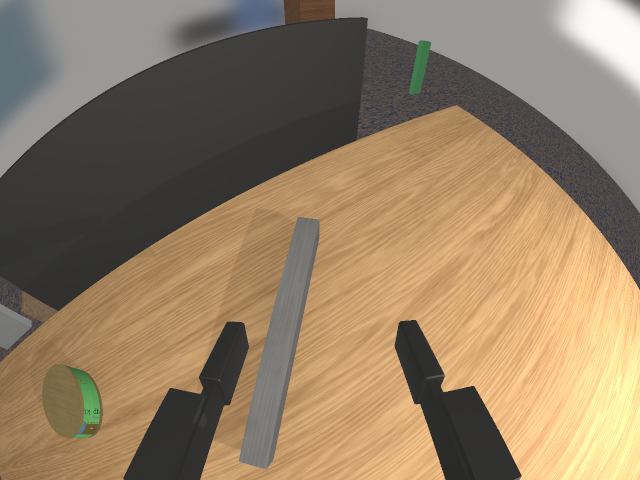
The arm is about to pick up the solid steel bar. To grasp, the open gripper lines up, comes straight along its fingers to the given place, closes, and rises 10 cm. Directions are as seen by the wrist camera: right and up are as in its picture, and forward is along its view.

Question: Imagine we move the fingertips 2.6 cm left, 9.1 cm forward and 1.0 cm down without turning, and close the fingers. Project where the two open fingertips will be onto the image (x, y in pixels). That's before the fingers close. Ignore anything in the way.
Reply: [247, 306] and [332, 307]

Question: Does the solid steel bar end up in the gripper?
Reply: No.
